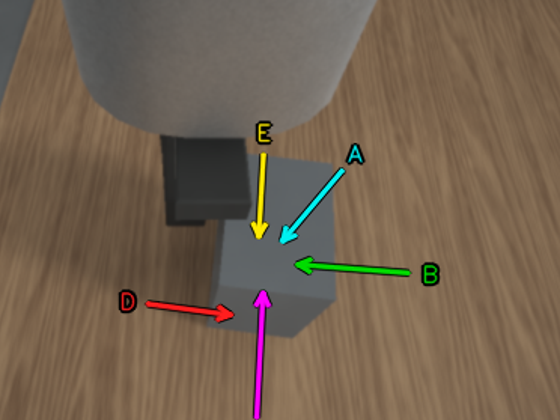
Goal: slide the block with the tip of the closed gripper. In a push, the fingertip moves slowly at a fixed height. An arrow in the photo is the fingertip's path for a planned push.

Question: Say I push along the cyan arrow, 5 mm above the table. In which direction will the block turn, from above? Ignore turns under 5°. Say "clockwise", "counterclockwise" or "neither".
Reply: neither
